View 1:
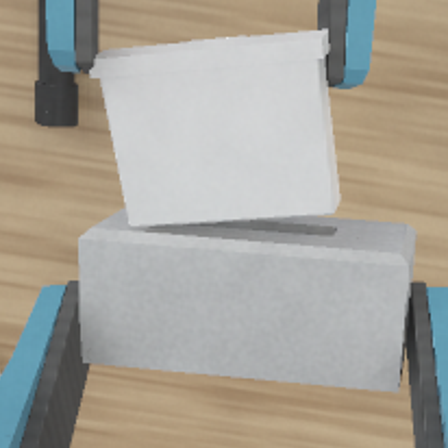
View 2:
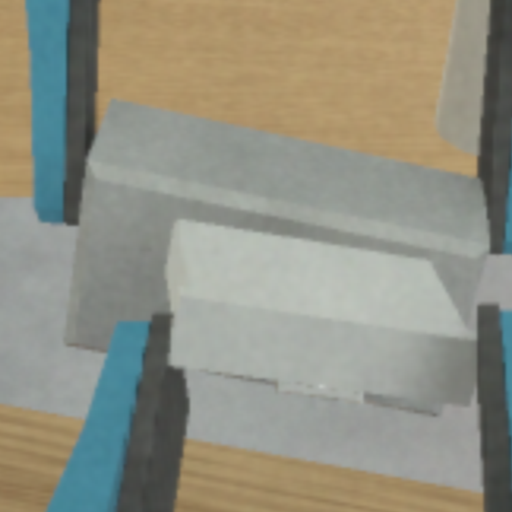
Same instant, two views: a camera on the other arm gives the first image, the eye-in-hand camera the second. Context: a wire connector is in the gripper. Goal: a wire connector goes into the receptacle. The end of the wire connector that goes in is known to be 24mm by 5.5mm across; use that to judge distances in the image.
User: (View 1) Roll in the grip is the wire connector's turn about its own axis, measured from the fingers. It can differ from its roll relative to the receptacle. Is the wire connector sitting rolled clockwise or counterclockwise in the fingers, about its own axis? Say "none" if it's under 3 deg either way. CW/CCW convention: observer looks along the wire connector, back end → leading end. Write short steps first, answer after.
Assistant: Across its leading end, its midline runs from x=135, y=221 to x=338, y=207
Square in the fingers, that would run from x=131, y=230 to x=338, y=199
So it's rolled about 16° clockwise
=> Clockwise
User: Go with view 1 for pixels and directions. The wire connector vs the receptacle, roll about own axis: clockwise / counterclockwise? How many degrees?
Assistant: Clockwise, 1 deg
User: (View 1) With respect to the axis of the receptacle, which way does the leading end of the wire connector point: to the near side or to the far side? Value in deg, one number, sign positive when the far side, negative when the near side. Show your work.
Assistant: If it were straight, the wire connector would be seen about 79° from end-on
It's seen about 73° from end-on
Its back end leans 79 - 73 = 6° to the near side, so its leading end points to the far side
=> 6
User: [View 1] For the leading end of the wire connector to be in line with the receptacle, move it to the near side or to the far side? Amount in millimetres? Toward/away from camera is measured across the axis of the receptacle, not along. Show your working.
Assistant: View 1: leading end at x=235, y=214, receptacle at x=236, y=223
View 2: leading end at x=300, y=267, receptacle at x=300, y=308
Let g be the gap along the axis, d the offset away from view 1's camera, and s the offset to the right in view 1
s ≈ -0.1 mm
In view 1 it looks 1.0 mm out along the axis: 0.98 g + 0.2 d = 1.0
In view 2 it looks -3.7 mm out along the axis: 0.48 g + 0.87 d + 0.08 s = -3.7
Solving: g = 2.1 mm, d = -5.4 mm
=> Far side, 5.4 mm
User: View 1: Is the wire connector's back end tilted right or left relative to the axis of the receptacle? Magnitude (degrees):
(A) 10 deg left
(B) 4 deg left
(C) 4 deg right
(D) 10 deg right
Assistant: A
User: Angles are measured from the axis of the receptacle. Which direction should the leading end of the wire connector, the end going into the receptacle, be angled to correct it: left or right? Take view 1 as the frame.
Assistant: left
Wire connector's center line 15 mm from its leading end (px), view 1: x=214, y=83
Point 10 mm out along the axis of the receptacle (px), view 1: x=238, y=139
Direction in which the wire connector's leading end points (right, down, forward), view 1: [0.11, 0.90, 0.43]
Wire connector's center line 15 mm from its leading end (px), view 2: x=323, y=333
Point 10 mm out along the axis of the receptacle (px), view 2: x=295, y=362
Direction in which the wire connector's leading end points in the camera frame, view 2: [-0.21, -0.46, 0.86]
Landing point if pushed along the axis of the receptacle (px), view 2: x=301, y=256
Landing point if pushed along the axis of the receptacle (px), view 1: x=234, y=233
